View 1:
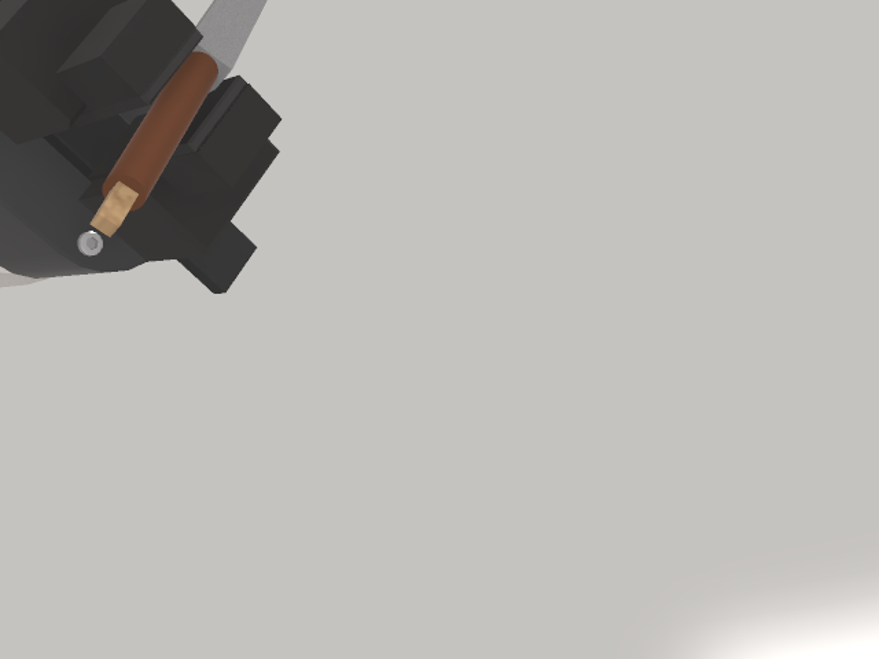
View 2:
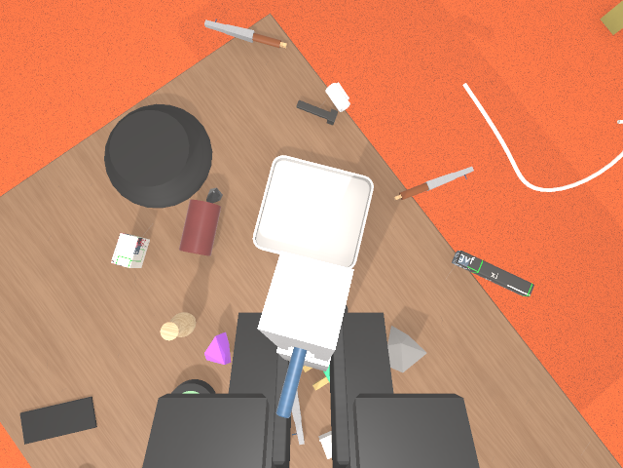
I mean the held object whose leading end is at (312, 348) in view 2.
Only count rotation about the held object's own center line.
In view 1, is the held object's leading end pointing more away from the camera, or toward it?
Toward

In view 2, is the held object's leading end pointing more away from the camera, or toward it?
Away

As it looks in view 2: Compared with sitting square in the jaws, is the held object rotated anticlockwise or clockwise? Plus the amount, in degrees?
Clockwise, 15 degrees

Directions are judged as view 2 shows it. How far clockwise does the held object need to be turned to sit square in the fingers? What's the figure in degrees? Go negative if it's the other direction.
-15
